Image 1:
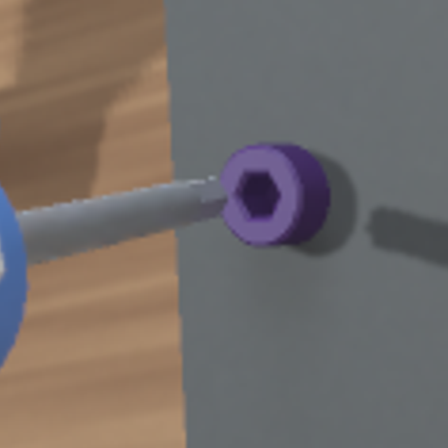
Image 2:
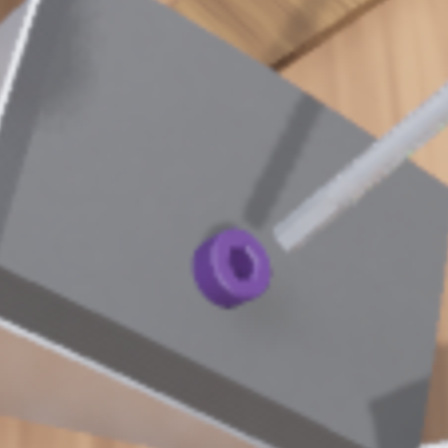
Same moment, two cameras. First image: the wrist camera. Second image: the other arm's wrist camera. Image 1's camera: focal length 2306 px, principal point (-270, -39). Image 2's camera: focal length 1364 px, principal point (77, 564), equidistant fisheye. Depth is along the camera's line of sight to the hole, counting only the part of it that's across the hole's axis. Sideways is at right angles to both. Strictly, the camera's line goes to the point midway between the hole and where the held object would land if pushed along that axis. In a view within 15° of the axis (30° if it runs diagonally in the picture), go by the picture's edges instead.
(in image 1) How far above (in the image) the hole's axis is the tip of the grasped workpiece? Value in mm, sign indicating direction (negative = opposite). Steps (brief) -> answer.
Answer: Tip at (209, 197), hole at (257, 196)
Gap along the axis ≈ 8.4 mm
Pushed straight in, it lands at (262, 194)
Its miss has a component of 0.9 px toward the top of the picture
Scale that way ≈ 10.38 px/mm
Offset = 0.9 / 10.38 = 0.1 mm
Answer: 0.1
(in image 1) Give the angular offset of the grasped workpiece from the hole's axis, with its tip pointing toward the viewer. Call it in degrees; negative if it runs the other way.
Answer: -22
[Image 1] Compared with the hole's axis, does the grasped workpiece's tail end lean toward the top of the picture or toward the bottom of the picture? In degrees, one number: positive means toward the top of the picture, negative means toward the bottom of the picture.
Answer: -3
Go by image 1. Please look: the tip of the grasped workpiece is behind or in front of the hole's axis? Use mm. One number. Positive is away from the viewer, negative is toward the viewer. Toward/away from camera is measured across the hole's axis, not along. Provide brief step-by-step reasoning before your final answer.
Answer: Image 1: tip at (209, 197), hole at (257, 196)
Image 2: tip at (283, 240), hole at (243, 263)
Let g be the gap along the axis, d the offset away from image 1's camera, and s the offset downward in image 1
s ≈ -0.1 mm
In image 1 it looks 4.5 mm out along the axis: 0.59 g + 0.81 d = 4.5
In image 2 it looks 5.9 mm out along the axis: 0.67 g - 0.51 d + 0.54 s = 5.9
Solving: g = 8.4 mm, d = -0.6 mm
Answer: -0.6
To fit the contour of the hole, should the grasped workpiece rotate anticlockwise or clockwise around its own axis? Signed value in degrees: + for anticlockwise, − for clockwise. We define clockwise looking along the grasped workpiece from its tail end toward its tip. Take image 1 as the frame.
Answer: -2
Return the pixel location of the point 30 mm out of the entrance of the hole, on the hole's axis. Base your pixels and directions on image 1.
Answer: (54, 207)
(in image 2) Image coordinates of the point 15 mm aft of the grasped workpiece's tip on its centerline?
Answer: (364, 173)
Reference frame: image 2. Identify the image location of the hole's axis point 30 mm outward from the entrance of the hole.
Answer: (398, 194)
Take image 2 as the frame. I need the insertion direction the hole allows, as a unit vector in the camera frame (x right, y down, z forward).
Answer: [-0.51, 0.10, 0.85]
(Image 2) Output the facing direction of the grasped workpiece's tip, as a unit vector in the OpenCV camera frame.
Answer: [-0.59, 0.44, 0.68]
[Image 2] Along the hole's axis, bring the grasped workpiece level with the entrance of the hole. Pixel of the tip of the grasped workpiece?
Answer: (243, 259)
